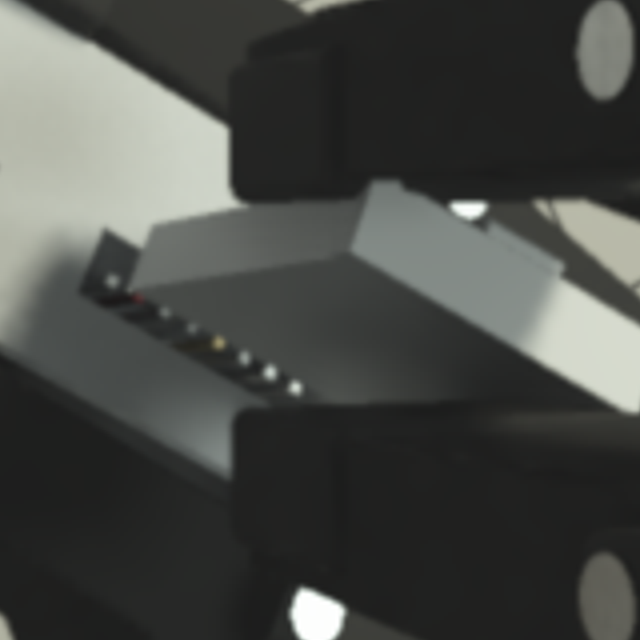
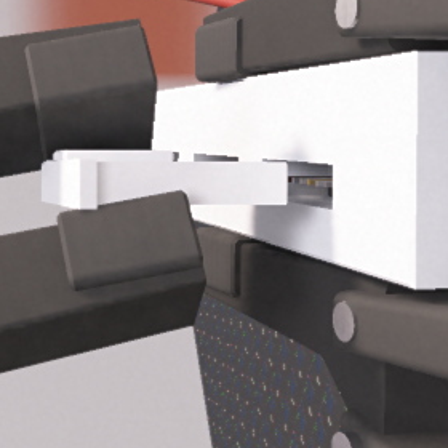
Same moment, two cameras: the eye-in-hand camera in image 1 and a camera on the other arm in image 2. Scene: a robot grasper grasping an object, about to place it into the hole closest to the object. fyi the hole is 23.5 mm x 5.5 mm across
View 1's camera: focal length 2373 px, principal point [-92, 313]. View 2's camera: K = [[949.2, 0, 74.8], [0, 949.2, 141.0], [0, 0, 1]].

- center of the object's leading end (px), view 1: [263, 326]
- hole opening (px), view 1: [217, 333]
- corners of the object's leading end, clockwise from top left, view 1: [149, 224], [392, 361], [373, 423], [126, 289]
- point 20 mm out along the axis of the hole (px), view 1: [385, 308]
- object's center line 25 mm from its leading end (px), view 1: [506, 297]
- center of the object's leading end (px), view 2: [250, 181]
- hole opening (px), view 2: [293, 181]
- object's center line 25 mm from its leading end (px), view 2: [61, 182]
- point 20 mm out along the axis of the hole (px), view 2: [145, 182]
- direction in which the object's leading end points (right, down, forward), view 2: [0.98, 0.01, 0.21]
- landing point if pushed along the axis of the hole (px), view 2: [293, 181]
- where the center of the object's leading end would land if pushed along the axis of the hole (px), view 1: [217, 333]
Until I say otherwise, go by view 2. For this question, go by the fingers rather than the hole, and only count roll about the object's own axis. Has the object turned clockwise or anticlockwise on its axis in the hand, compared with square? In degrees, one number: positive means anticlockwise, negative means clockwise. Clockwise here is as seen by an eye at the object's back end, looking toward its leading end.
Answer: -26.1
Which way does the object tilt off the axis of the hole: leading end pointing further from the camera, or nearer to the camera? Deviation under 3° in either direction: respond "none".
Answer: none
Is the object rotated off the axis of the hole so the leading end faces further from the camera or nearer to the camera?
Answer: further
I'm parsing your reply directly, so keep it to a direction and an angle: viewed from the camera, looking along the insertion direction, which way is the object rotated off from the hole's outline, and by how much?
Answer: counterclockwise 2.3°
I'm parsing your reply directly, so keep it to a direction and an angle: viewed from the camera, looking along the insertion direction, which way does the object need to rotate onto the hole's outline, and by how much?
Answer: clockwise 2.3°
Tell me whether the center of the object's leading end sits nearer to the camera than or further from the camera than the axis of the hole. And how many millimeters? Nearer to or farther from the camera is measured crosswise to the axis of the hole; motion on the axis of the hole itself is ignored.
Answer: 0.0 mm
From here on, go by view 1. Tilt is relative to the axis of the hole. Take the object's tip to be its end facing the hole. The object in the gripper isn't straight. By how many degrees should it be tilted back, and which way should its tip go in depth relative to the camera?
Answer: 1.8°, tip away from the camera
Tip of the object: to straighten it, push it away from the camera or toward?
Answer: Away
